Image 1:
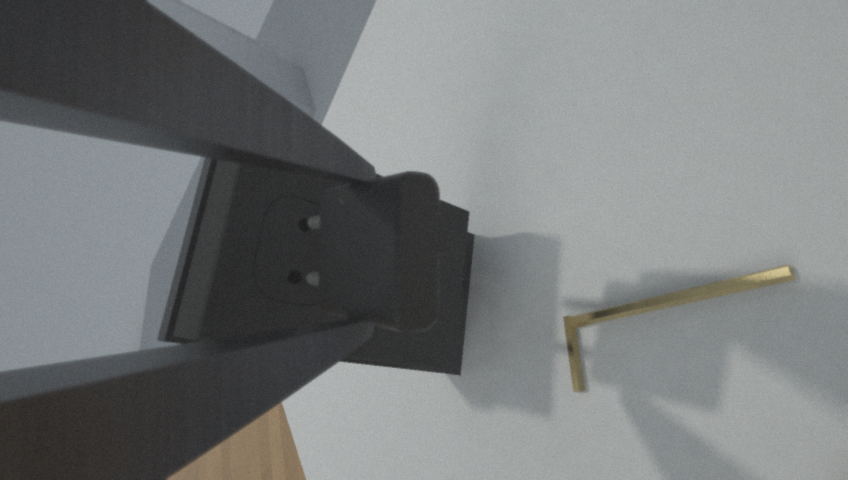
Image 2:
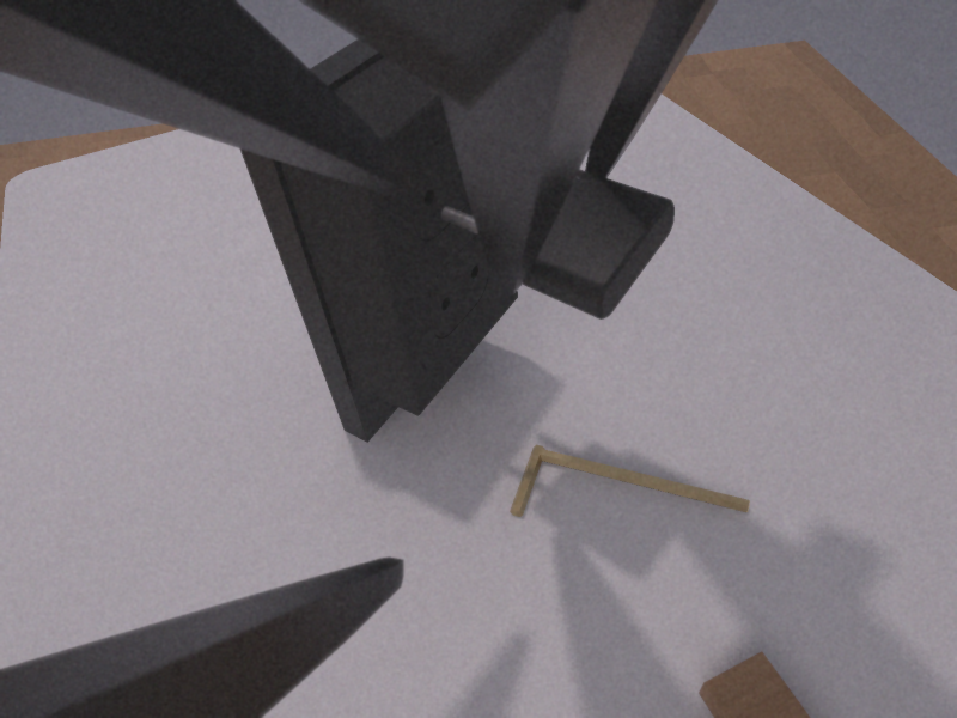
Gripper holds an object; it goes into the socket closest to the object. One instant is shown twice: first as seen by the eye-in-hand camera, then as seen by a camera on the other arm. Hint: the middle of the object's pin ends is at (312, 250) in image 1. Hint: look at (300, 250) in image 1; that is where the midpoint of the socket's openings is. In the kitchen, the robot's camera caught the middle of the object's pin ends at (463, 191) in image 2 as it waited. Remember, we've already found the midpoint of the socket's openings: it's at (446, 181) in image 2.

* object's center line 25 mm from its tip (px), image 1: (347, 250)
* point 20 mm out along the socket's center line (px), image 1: (327, 244)
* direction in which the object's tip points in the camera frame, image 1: [-0.61, 0.01, 0.79]
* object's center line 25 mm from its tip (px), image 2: (529, 217)
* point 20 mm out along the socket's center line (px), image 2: (502, 197)
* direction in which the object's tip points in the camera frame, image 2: [-0.78, -0.41, 0.47]
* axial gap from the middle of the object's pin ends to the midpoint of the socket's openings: 6.0 mm
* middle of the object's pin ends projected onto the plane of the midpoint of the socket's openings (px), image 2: (447, 187)
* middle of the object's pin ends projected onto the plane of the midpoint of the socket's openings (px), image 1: (304, 252)
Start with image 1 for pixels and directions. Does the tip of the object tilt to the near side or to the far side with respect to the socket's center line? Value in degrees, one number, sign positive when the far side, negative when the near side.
3.0
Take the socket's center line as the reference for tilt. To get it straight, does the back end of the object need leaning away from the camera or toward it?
Away from the camera
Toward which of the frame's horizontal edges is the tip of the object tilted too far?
Toward the top edge
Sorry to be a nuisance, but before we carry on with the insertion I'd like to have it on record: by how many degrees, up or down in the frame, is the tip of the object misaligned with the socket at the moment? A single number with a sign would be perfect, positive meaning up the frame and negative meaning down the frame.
+5.8°
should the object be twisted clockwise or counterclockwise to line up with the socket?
clockwise
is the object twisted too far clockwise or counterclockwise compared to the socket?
counterclockwise
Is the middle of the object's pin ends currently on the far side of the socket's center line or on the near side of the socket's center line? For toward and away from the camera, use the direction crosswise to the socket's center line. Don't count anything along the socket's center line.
far side
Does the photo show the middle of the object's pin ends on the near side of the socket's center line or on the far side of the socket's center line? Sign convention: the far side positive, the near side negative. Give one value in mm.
1.6
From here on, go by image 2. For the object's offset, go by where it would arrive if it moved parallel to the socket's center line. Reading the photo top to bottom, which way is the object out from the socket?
Toward the bottom
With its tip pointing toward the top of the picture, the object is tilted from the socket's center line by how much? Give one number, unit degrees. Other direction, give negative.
4.0
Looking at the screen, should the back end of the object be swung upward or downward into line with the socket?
upward
